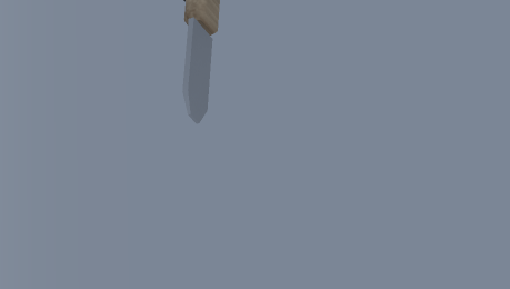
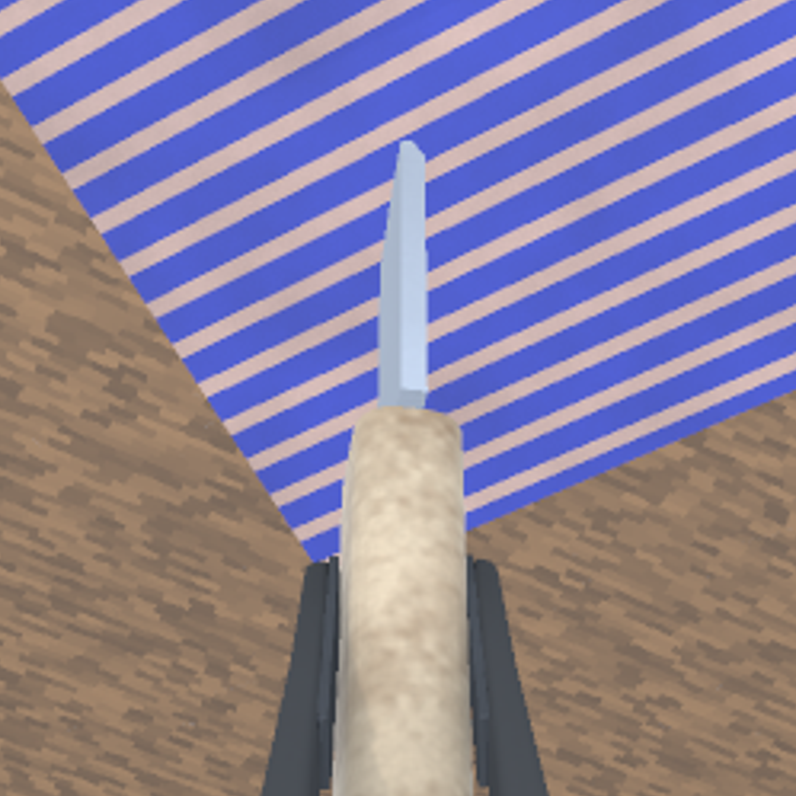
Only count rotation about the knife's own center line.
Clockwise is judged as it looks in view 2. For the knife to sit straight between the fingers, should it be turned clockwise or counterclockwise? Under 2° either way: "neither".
counterclockwise
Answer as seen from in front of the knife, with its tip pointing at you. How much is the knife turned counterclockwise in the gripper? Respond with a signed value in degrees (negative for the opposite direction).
9.4
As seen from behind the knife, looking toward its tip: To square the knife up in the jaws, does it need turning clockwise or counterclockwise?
counterclockwise
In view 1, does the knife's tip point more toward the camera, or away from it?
toward
